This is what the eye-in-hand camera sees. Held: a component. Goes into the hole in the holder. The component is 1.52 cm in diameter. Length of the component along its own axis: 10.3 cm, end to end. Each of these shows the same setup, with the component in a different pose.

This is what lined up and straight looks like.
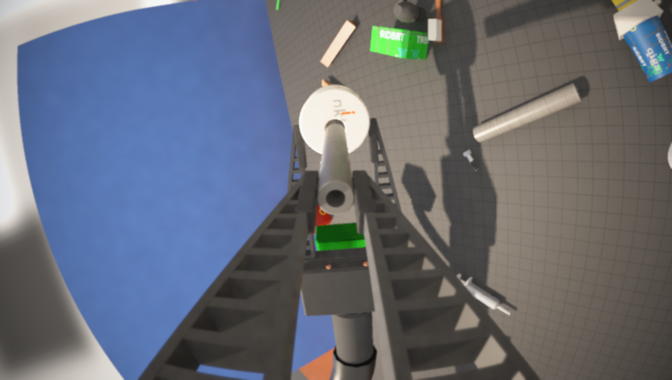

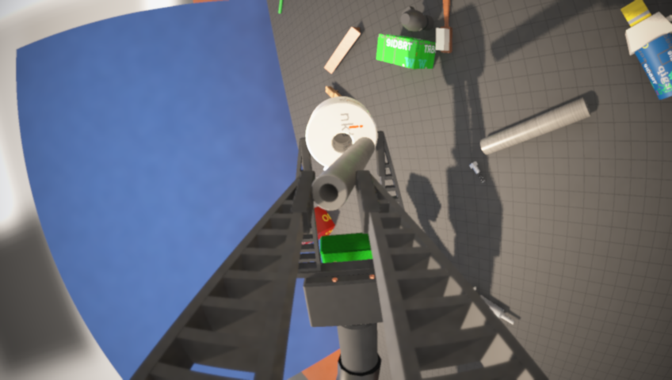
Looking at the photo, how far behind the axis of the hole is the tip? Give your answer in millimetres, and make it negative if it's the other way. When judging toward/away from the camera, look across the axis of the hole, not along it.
+4
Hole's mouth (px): (342, 142)
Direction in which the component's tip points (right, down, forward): [0.22, -0.30, 0.93]

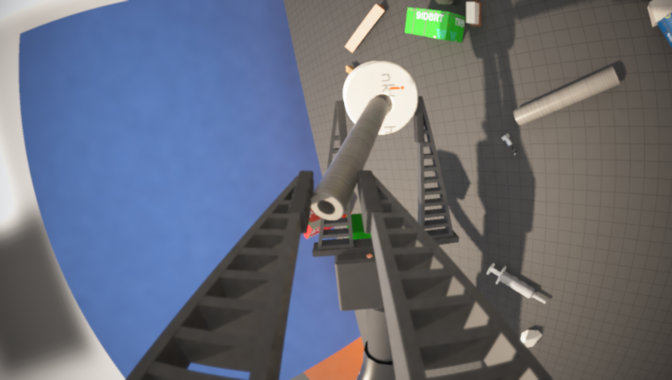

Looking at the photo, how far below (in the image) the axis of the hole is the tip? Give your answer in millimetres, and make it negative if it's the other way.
0
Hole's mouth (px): (382, 104)
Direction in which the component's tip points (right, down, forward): [0.31, -0.61, 0.73]

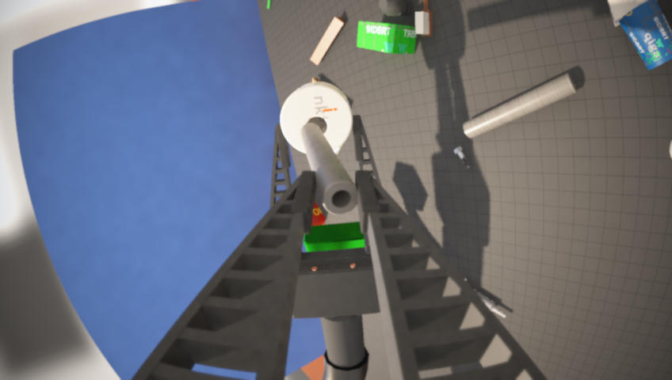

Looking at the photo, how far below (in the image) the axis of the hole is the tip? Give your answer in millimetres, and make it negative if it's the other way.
+2
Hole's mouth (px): (317, 126)
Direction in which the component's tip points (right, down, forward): [-0.21, -0.42, 0.88]

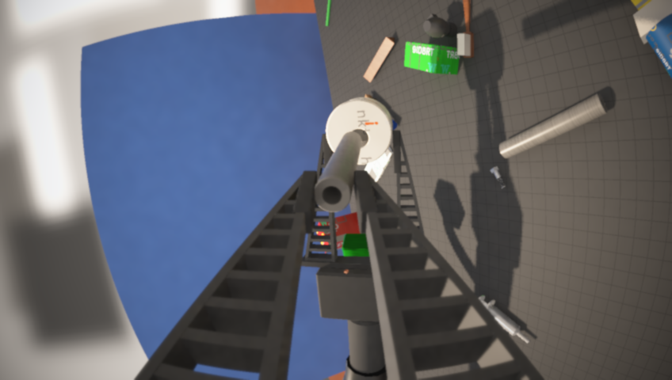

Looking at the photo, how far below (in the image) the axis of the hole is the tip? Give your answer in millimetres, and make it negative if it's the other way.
-3
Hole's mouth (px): (359, 138)
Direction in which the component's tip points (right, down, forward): [0.11, -0.35, 0.93]

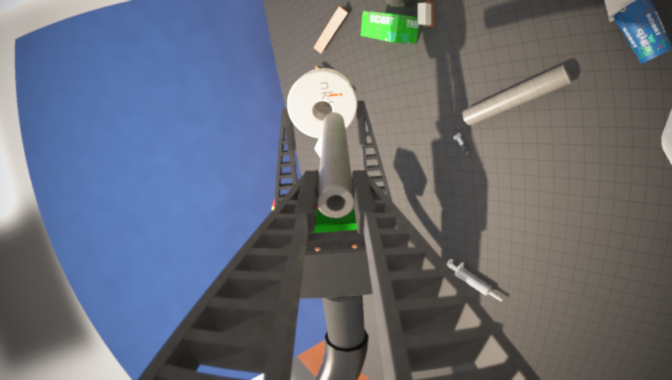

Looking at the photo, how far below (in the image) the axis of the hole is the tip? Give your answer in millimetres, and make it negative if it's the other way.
+4
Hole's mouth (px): (322, 110)
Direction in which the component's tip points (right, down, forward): [-0.02, -0.51, 0.86]
